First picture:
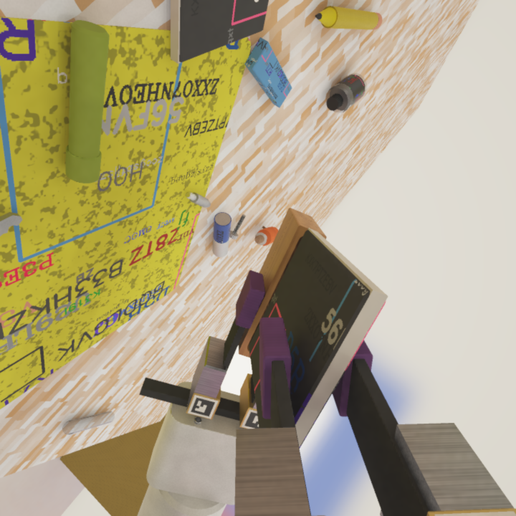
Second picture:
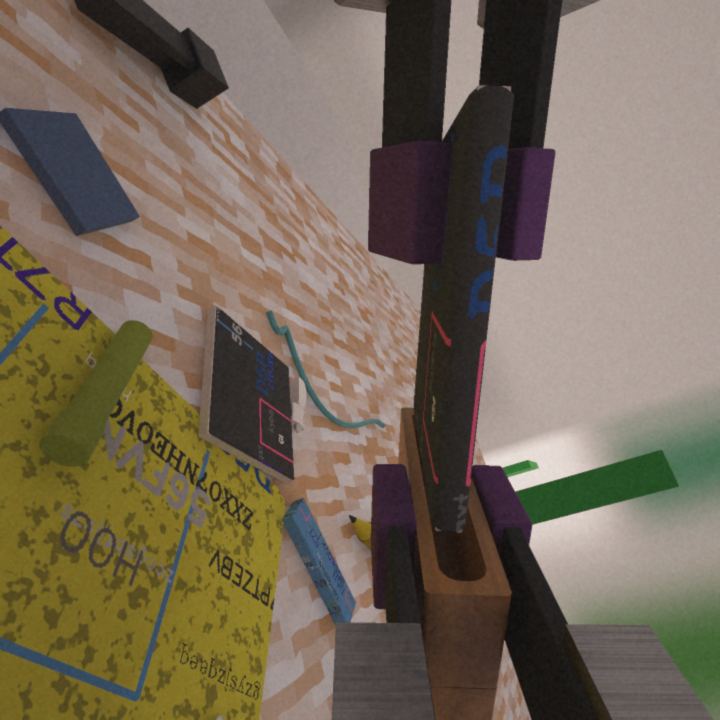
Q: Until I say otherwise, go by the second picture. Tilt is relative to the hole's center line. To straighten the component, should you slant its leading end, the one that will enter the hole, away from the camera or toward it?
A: away

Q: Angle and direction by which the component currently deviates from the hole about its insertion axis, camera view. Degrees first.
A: 2° clockwise

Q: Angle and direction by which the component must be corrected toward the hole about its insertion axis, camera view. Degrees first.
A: 2° counterclockwise

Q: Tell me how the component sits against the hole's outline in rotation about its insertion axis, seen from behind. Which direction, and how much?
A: Clockwise, 2 degrees

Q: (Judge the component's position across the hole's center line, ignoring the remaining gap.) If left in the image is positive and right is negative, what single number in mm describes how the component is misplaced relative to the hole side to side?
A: +2.3 mm

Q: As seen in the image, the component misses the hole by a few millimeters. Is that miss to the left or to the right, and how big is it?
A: To the left, 2.3 mm

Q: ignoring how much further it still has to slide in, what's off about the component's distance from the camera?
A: it's too far

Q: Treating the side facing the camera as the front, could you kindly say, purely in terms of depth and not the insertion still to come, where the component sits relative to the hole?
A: Behind it

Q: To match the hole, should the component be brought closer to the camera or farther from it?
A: Closer

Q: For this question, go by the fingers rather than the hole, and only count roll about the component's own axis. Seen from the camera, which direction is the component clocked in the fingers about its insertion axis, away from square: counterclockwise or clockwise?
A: clockwise

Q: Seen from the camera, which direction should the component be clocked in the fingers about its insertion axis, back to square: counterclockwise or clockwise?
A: counterclockwise
